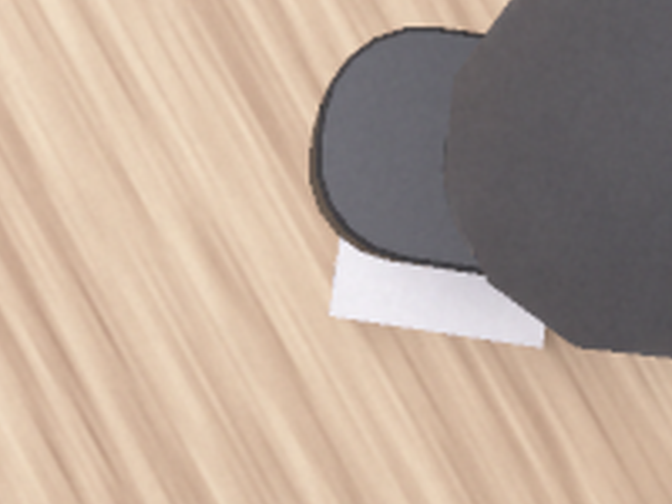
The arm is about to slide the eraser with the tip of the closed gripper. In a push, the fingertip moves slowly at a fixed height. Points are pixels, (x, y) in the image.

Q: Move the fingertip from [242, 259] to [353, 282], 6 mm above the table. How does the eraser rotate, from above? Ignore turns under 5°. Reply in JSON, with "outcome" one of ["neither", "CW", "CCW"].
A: {"outcome": "neither"}
